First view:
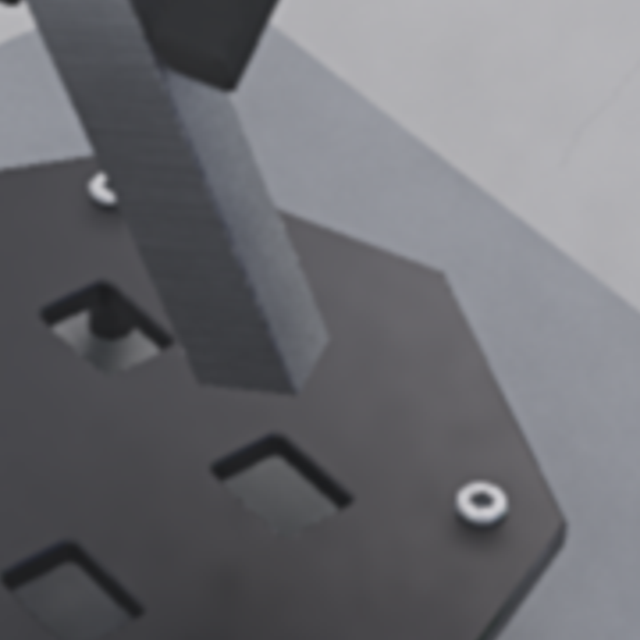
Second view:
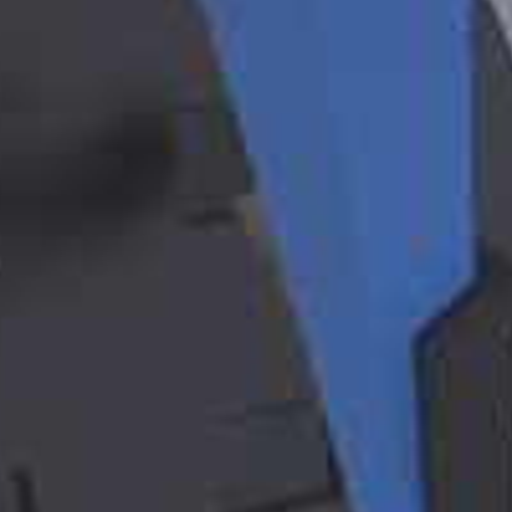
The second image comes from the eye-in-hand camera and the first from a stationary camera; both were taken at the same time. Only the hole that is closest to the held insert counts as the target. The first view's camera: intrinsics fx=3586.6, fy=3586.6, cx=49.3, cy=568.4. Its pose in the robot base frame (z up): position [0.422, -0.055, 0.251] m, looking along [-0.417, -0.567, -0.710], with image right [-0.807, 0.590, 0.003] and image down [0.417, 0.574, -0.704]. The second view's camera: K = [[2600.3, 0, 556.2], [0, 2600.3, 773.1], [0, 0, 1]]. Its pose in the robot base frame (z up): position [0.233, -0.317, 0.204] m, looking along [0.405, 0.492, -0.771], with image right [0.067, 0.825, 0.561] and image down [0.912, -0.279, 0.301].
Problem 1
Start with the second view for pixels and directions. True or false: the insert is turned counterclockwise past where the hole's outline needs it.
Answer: True
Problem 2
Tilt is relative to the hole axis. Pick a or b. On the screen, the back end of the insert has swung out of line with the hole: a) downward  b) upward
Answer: a
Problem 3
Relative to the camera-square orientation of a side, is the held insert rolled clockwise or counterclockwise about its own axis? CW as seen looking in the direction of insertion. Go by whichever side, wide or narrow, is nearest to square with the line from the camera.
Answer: Clockwise
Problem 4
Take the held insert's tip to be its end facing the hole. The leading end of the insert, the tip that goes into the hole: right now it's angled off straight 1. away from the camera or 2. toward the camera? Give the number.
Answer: 1
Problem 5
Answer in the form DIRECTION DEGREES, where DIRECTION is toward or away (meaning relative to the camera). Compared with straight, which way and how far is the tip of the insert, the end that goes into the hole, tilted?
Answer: away 4
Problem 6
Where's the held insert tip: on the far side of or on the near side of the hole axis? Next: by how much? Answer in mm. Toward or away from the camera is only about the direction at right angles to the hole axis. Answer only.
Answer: 1.5 mm to the near side
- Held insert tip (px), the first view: (263, 360)
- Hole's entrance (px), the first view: (281, 483)
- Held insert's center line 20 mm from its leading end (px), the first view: (190, 193)
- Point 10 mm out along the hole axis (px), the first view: (287, 400)
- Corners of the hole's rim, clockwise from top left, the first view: (207, 467), (278, 431), (356, 499), (284, 537)
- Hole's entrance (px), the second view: (247, 158)
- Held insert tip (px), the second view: (316, 204)
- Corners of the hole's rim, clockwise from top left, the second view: (173, 114), (306, 91), (318, 201), (187, 226)
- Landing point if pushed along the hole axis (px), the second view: (224, 180)
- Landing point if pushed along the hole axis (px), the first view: (256, 475)
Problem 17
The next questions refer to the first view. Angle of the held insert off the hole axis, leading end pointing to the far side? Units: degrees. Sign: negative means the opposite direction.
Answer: 3
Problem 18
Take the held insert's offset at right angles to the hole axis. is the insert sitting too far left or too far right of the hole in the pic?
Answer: too far left
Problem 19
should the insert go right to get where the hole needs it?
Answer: yes
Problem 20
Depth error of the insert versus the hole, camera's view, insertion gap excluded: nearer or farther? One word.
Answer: farther
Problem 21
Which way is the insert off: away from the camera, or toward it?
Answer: away
